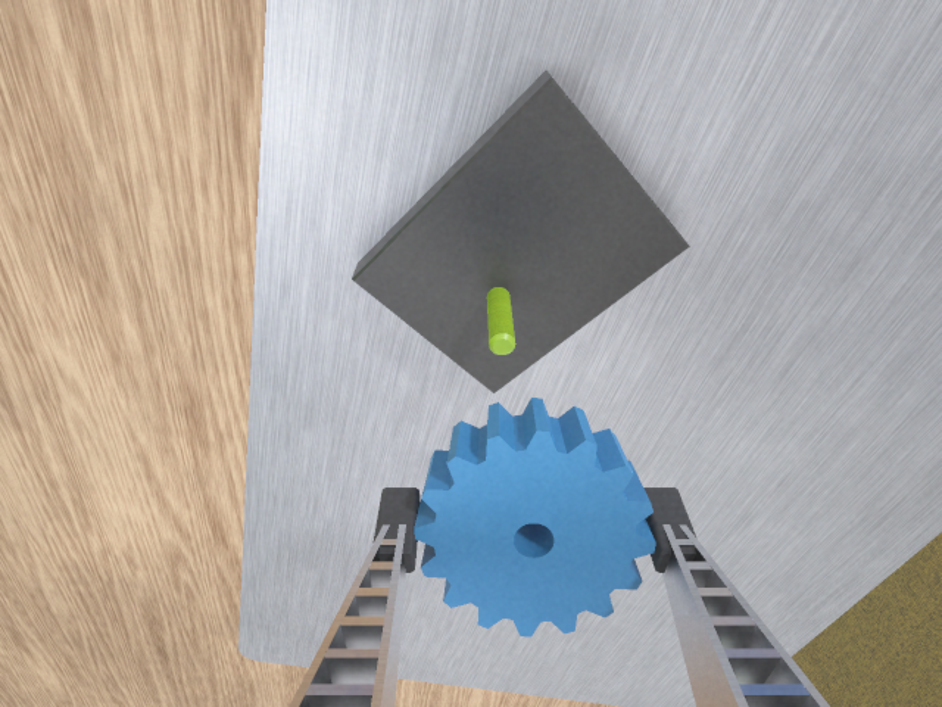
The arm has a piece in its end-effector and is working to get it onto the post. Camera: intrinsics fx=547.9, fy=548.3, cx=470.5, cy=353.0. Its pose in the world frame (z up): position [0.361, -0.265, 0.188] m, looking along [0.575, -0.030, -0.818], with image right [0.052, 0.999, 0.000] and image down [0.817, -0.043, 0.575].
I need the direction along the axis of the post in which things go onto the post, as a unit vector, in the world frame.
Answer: [0.00, 0.00, -1.00]
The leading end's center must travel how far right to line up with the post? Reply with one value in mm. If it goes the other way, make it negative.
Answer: -3.3
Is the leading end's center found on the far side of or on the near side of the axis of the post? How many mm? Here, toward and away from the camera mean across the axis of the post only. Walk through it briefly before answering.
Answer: Leading end at (529, 495), post at (502, 346)
Gap along the axis ≈ 51.7 mm
Pushed straight on, it lands at (515, 368)
Its miss has a component of 22.7 px to the far side
Scale that way ≈ 2.57 px/mm
Offset = 22.7 / 2.57 = 8.8 mm
Answer: Far side, 8.8 mm
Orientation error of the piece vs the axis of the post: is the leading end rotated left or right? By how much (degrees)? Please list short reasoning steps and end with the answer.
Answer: Leading end at (529, 495)
10 mm back along its center line: (531, 520)
If it were straight, that would be at (532, 530)
The difference has a component of 0.4 px left
At about 4.43 px/mm, that's 0.4 / 4.43 = 0.1 mm
Its tail end leans asin(0.1 / 10) = 1° that way, so its leading end points right
Answer: Right, 1 degree
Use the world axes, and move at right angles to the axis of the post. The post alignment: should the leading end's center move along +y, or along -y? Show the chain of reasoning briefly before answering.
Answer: Move right ≈ -3.3 mm, along [-0.07, 1.00, 0.00]
Move to the far side ≈ -8.8 mm, along [1.00, 0.07, 0.00]
y: -3.3 × 1.0 + -8.8 × 0.07 = -3.9 mm
Answer: -y
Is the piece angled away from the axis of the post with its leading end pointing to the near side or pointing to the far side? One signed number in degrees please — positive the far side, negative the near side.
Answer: 18
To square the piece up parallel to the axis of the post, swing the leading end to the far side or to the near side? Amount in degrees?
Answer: Near side, 18 degrees
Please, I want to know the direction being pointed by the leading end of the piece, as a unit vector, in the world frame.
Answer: [0.30, 0.03, -0.95]
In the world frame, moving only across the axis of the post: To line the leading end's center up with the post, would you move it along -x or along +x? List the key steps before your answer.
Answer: Move right ≈ -3.3 mm, along [-0.07, 1.00, 0.00]
Move to the far side ≈ -8.8 mm, along [1.00, 0.07, 0.00]
x: -3.3 × -0.07 + -8.8 × 1.0 = -8.6 mm
Answer: -x
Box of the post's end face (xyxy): [493, 339, 511, 354]
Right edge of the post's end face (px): (511, 345)
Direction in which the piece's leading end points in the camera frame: [0.05, -0.30, 0.95]
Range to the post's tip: 17.1 cm
